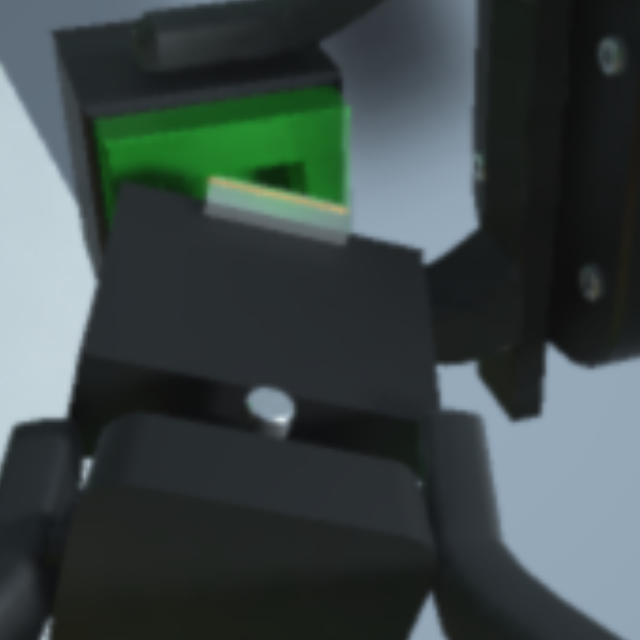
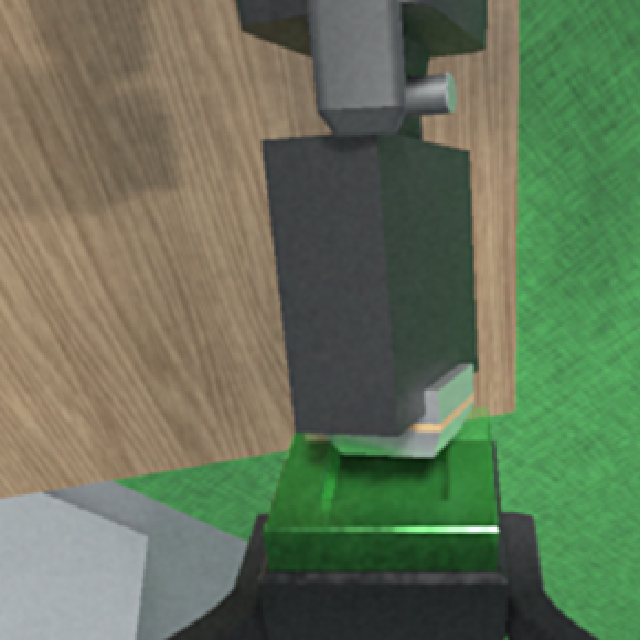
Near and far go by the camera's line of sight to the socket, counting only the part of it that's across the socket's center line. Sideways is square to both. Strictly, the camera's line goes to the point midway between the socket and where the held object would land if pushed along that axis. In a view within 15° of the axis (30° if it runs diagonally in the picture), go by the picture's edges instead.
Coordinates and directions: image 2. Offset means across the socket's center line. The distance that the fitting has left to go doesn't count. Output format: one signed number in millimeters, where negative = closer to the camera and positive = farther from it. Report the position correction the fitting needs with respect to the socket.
2.4
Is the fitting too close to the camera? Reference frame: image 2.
Yes.
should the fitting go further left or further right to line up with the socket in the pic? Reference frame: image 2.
further left
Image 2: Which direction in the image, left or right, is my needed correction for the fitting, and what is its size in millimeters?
Left, 2.2 mm
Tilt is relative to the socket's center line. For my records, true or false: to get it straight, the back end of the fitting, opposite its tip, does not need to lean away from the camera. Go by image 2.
True
